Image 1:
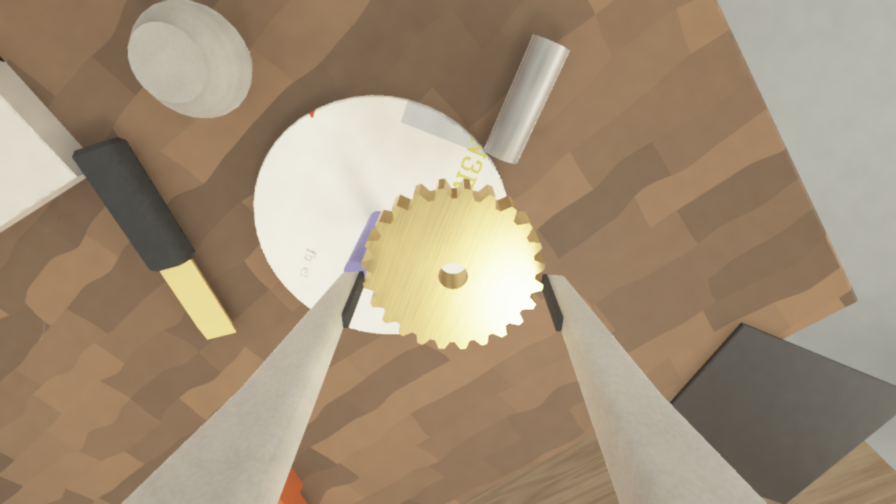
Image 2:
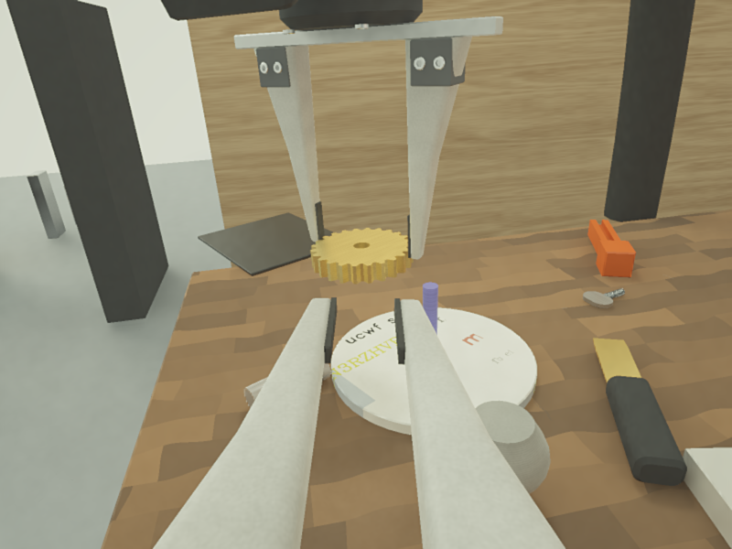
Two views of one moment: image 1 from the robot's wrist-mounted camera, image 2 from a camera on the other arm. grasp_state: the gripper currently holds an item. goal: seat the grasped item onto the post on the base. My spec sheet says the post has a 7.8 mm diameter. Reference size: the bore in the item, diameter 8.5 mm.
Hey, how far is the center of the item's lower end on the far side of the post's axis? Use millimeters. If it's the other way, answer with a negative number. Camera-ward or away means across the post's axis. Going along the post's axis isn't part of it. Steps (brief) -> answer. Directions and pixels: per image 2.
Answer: Image 2: leading end at (362, 261), post at (430, 285)
Image 1: leading end at (453, 261), post at (355, 271)
Let g be the gap along the axis, d the offset away from image 2's camera, and s the offset to the right in image 2
s ≈ -33.9 mm
In image 2 it looks 11.8 mm out along the axis: 0.89 g + 0.45 d + 0.03 s = 11.8
In image 1 it looks 25.0 mm across the axis (right is positive): 0.79 d - 0.61 s = 25.0
Solving: g = 11.6 mm, d = 5.5 mm
Answer: 5.5

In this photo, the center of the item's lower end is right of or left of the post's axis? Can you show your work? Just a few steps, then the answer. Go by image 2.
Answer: Leading end at (362, 261), post at (430, 285)
Gap along the axis ≈ 11.8 mm
Pushed straight on, it lands at (363, 282)
Its miss has a component of 66.4 px left
Scale that way ≈ 1.96 px/mm
Offset = 66.4 / 1.96 = 33.9 mm
Answer: Left

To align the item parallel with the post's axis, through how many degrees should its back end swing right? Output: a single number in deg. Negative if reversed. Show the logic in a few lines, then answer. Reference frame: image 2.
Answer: Leading end at (362, 261)
10 mm back along its center line: (361, 243)
If it were straight, that would be at (361, 243)
The difference has a component of 0.1 px left
At about 1.99 px/mm, that's 0.1 / 1.99 = 0.1 mm
Its back end leans asin(0.1 / 10) = 1° that way, so its leading end points right
Answer: 1
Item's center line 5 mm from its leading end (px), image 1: (453, 269)
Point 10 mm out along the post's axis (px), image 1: (348, 287)
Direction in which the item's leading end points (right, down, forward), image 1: [0.00, -0.44, 0.90]
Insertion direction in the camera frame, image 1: [0.01, -0.44, 0.90]
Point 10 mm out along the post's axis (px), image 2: (430, 267)
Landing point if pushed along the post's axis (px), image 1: (453, 244)
